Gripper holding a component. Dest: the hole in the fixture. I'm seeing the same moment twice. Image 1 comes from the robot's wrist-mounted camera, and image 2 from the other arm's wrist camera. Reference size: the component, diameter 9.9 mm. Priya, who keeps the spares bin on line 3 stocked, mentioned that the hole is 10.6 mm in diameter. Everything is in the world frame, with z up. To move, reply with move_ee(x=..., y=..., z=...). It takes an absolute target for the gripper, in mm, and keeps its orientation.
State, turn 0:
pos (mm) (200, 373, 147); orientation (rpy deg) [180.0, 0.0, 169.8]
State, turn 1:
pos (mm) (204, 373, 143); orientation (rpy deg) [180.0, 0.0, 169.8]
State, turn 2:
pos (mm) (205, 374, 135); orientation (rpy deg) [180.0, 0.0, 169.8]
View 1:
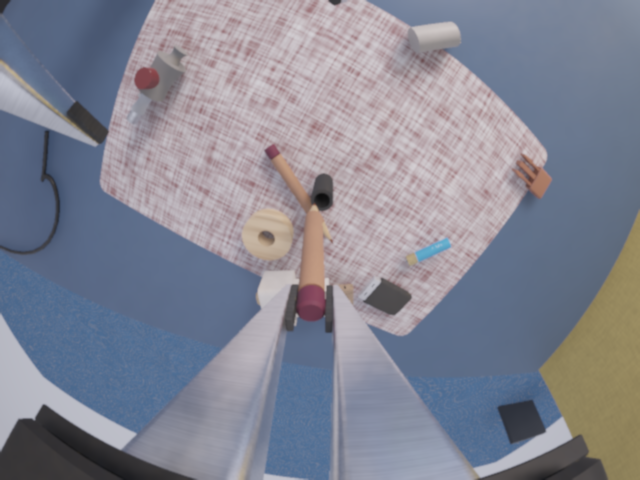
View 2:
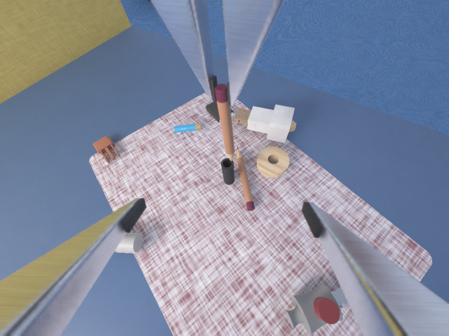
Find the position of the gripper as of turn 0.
(200, 373, 147)
